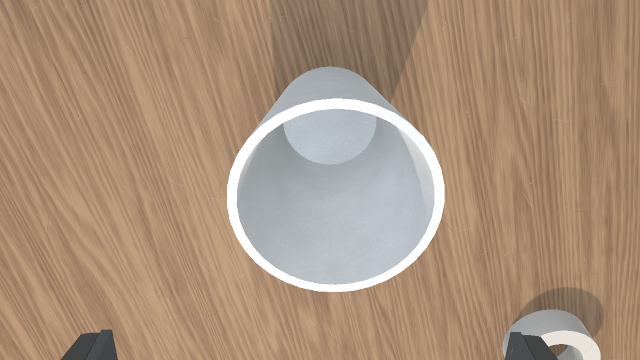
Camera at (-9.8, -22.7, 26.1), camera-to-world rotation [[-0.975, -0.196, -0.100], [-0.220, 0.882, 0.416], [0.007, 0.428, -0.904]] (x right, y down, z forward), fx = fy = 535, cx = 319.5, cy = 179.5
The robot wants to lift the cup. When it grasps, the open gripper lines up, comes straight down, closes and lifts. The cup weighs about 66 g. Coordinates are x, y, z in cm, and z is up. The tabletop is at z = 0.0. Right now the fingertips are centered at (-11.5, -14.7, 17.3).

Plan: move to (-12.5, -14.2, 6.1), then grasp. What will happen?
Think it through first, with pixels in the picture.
Open fingertips: (233, 164) and (436, 166)
Their height above the table: 6.1 cm
Way in: clear.
The fingers overlap it by 3.2 cm from their tips.
Width at the pads: 7.7 cm
Once gripped, the pads press on it head-on.
Weight: about 66 g
Center of mass: (331, 151), 0.2 cm horizontally from the middle of where it's gripped
The pads can hold that.
Answer: It's held firmly, and lifts cleanly.
